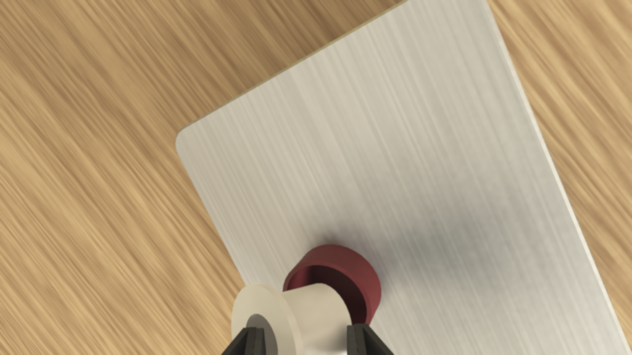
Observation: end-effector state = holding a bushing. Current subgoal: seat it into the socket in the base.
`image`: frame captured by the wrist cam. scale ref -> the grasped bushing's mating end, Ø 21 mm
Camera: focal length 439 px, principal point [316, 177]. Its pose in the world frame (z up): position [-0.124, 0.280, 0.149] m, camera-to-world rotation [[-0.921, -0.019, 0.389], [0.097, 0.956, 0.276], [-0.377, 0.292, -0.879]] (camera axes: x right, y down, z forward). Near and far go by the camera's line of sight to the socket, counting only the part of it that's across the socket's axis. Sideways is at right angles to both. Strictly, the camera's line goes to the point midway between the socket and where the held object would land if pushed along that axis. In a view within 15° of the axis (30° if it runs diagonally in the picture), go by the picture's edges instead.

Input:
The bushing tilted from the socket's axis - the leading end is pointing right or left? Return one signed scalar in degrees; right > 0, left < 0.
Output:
29.7
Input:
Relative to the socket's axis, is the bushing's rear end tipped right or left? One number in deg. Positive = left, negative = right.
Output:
29.7
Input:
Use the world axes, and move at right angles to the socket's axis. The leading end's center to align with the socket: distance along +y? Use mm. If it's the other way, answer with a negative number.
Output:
-2.1
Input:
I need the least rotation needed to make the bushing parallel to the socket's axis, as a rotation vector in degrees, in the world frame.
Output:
[-13, -27, 0]
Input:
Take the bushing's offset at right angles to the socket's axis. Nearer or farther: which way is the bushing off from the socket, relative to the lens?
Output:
Farther
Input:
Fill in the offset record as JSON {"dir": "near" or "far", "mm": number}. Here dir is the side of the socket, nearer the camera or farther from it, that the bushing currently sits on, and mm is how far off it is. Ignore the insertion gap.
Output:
{"dir": "far", "mm": 0.8}
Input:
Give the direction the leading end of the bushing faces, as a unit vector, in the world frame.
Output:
[-0.45, 0.22, -0.87]
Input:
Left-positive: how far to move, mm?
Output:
2.6 mm
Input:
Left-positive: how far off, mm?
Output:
-2.6 mm
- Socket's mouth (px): [325, 303]
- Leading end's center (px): [324, 322]
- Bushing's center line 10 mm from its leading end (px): [295, 332]
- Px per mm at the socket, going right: 3.6
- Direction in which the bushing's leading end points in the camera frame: [0.76, -0.04, 0.65]
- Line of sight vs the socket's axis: 39.5 degrees
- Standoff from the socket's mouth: 5.4 mm
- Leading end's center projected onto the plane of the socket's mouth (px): [331, 311]
